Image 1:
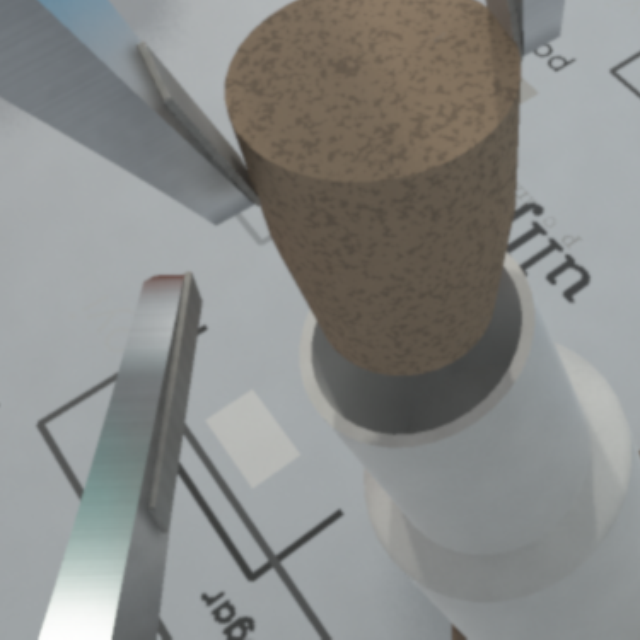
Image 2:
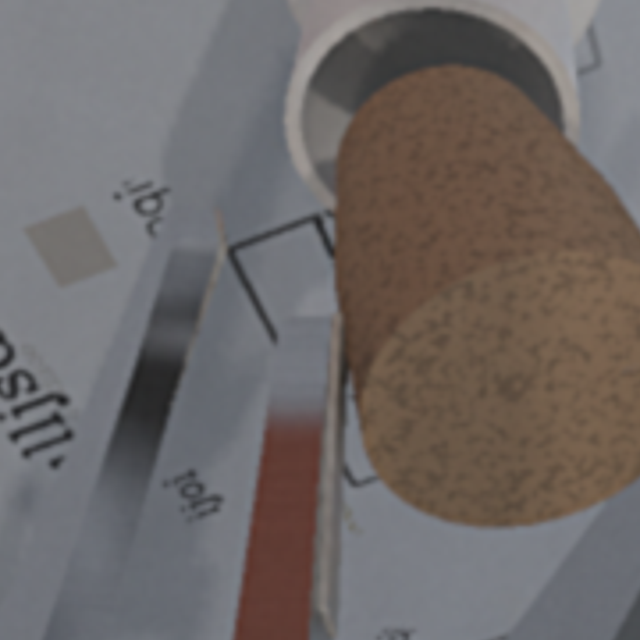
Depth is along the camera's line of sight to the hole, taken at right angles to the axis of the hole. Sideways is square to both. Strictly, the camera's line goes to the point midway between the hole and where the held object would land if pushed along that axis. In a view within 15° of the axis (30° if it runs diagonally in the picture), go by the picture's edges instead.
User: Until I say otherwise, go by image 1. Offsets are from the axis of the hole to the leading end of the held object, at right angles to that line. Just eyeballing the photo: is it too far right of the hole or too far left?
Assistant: It's too far right.

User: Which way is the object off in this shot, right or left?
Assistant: It's off to the right.

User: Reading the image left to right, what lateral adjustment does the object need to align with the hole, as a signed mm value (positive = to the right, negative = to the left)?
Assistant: -1.3 mm

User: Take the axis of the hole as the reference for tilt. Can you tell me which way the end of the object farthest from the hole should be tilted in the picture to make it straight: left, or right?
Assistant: Left

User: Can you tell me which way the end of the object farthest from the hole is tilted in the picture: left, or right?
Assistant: Right

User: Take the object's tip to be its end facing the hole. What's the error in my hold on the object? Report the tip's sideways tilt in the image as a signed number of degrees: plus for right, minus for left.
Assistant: -13°
